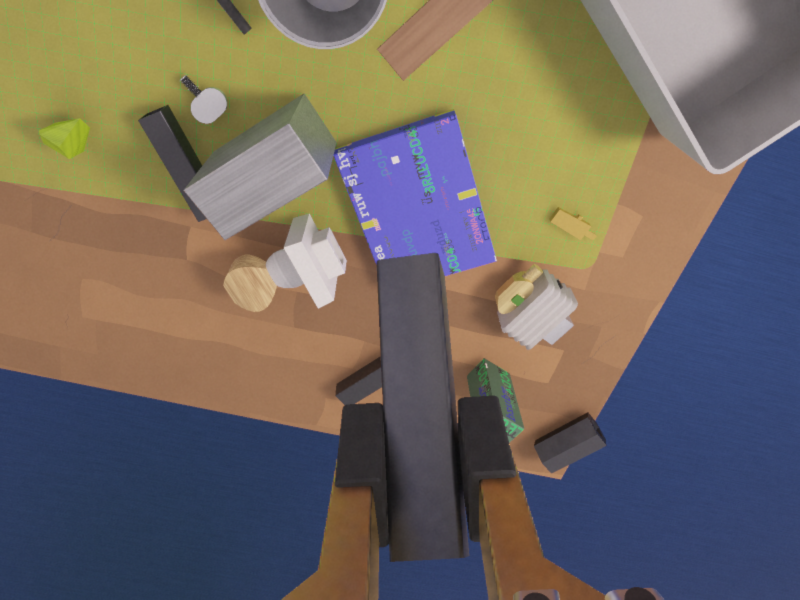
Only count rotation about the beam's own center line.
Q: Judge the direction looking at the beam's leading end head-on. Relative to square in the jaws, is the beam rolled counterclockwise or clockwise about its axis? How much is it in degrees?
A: clockwise, 8 degrees

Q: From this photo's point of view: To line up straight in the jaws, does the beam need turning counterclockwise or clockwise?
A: clockwise

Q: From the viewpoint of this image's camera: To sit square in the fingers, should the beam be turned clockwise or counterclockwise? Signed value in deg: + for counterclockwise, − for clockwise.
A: -8
